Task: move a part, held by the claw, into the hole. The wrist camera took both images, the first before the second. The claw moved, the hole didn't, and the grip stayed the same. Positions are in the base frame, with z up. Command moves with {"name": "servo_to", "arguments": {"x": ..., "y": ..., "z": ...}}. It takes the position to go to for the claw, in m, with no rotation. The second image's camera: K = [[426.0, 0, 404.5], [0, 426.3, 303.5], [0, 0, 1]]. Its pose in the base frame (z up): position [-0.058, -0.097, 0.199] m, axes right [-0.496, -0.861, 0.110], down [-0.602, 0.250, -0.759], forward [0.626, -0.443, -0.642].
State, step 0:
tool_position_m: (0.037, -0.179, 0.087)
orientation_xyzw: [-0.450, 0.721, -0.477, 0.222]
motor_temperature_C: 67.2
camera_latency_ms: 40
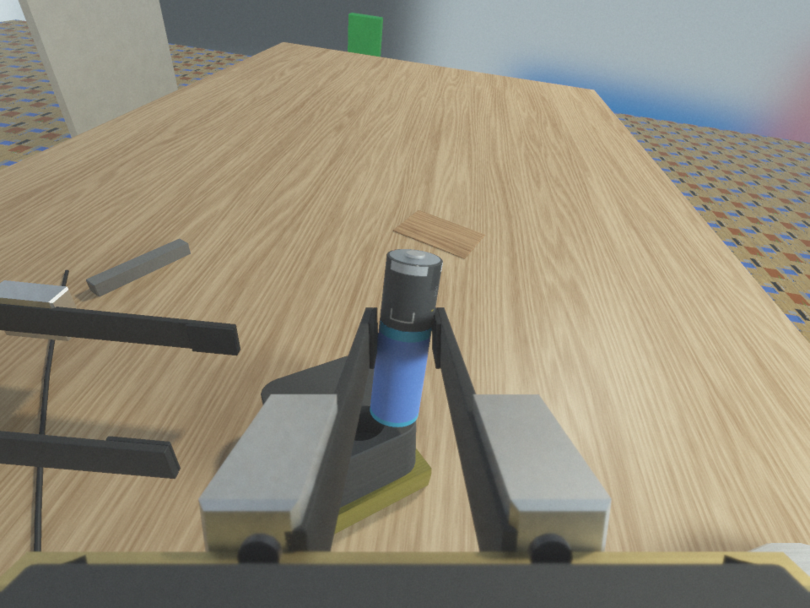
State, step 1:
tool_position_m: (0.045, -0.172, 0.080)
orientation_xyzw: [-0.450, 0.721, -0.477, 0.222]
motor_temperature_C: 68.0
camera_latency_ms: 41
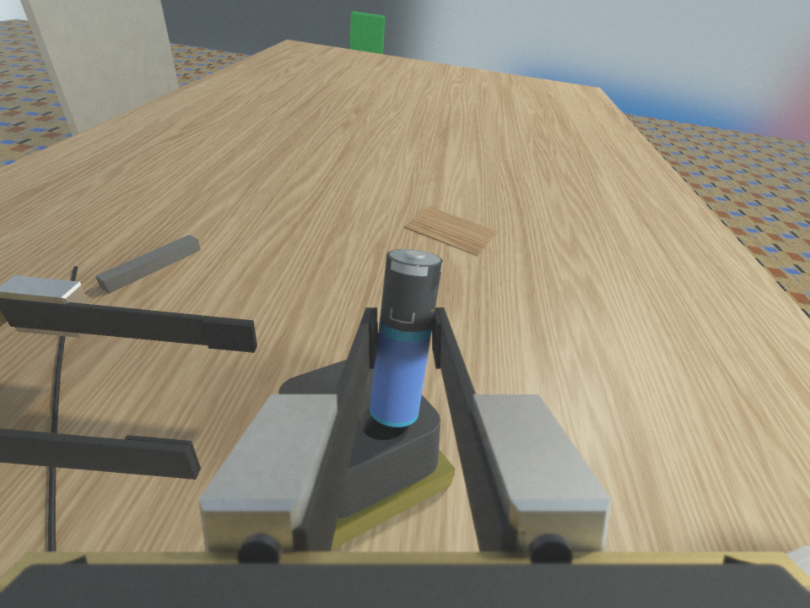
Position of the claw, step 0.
(0.037, -0.179, 0.087)
